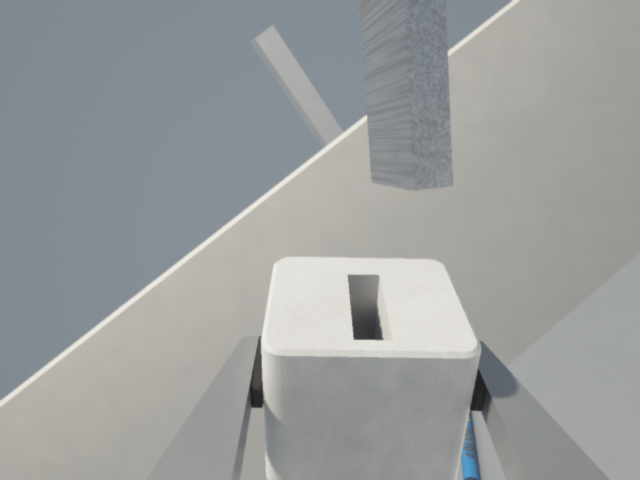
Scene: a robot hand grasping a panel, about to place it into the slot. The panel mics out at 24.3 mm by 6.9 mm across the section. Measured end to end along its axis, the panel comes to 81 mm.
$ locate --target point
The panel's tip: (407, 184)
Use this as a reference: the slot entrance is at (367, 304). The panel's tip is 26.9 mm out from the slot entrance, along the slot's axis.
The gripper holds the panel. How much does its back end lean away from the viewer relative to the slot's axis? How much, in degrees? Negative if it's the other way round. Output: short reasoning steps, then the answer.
If it were straight, the panel would be seen about 70° from end-on
It's seen about 85° from end-on
Its back end leans 85 - 70 = 15° away from the viewer, so its tip points toward the viewer
=> 15
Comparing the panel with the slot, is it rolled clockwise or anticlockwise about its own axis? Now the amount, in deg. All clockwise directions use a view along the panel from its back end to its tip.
12 deg anticlockwise
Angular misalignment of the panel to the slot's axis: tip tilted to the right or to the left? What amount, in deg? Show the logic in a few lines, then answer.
Tip at (407, 184)
30 mm back along its center line: (398, 15)
If it were straight, that would be at (424, 9)
The difference has a component of 26.0 px to the left
At about 5.97 px/mm, that's 26.0 / 5.97 = 4.4 mm
Its back end leans asin(4.4 / 30) = 8° that way, so its tip points to the right
=> 8 deg right
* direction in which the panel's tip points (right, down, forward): [0.09, 0.98, 0.19]
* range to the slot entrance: 11.1 cm
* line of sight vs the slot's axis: 57 deg
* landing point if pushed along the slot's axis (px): (395, 305)
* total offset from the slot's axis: 5.8 mm
